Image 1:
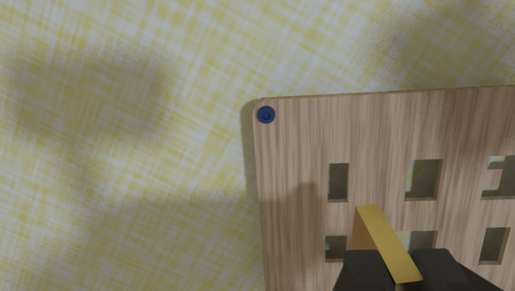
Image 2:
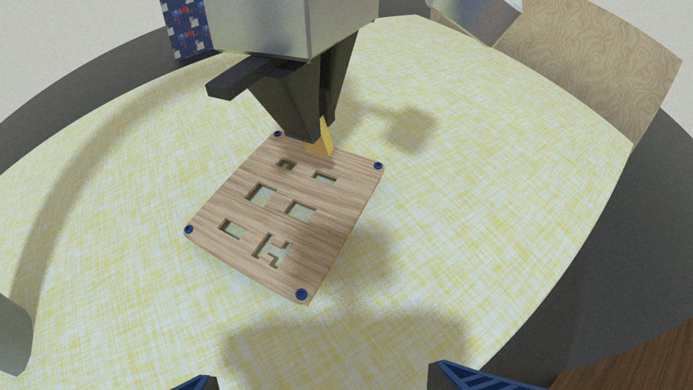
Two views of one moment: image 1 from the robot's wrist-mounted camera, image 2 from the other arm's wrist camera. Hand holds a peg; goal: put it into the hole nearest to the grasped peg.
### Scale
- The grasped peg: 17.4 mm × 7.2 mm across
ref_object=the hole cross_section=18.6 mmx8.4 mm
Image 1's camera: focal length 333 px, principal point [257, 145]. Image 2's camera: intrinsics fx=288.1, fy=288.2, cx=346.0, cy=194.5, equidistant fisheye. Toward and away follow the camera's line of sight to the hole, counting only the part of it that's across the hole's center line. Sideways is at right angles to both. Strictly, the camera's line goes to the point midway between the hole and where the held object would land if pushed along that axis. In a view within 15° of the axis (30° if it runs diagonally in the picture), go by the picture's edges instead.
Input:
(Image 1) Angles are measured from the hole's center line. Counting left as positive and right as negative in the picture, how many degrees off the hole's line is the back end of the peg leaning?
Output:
-5°
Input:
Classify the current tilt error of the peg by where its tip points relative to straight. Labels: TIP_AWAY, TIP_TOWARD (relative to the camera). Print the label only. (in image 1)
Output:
TIP_TOWARD
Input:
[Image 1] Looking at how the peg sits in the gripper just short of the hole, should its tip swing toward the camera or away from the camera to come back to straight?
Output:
Its tip should swing 11° away from the camera.
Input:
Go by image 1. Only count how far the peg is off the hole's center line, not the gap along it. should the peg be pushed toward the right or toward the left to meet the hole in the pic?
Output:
toward the left
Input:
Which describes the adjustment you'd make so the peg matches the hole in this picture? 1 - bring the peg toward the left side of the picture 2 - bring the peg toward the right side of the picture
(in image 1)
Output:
1
